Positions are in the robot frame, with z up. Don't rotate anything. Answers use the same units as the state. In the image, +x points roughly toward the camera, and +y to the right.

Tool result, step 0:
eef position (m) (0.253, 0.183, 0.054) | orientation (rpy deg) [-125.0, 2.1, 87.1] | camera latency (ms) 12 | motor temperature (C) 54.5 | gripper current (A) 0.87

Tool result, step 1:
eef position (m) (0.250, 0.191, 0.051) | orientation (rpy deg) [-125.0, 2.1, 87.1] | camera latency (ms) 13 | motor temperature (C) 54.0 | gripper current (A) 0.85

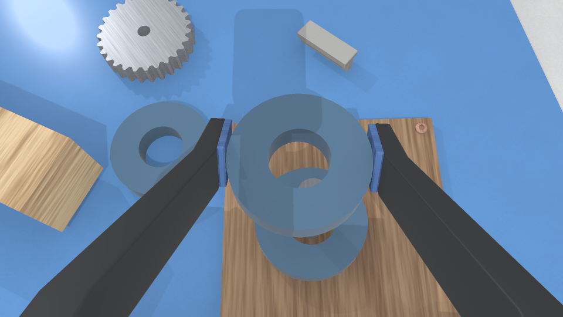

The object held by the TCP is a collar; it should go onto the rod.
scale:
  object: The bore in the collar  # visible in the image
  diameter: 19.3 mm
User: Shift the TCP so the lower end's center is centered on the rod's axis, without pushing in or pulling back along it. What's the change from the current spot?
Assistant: (0.007, 0.005, 0.000)
